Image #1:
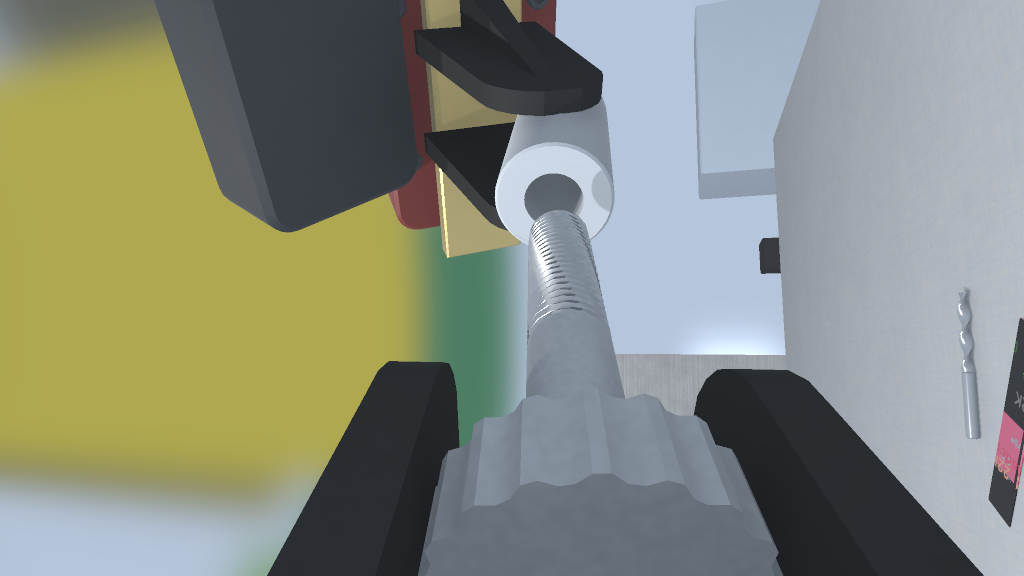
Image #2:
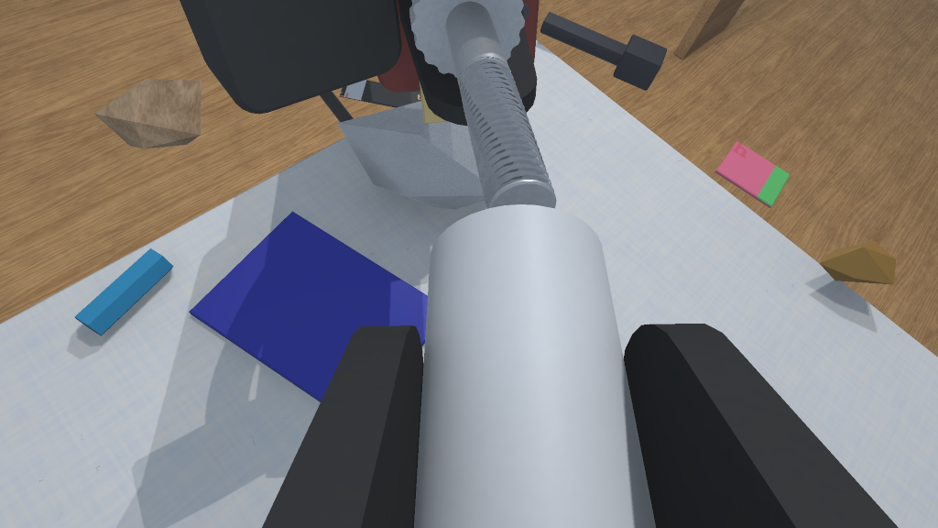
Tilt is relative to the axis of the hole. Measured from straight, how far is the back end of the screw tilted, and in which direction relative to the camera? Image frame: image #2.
3°, away from the camera

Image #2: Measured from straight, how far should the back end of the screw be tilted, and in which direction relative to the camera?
3°, toward the camera

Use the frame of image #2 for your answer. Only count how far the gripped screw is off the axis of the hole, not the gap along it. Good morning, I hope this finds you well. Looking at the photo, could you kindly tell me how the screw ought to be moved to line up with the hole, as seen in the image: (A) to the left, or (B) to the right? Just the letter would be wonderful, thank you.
A

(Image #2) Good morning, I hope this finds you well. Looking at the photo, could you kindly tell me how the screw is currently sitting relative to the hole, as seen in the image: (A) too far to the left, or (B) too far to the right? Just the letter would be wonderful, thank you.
B

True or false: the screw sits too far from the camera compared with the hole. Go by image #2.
True

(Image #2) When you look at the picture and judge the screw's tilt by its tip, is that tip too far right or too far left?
The tip is too far right.
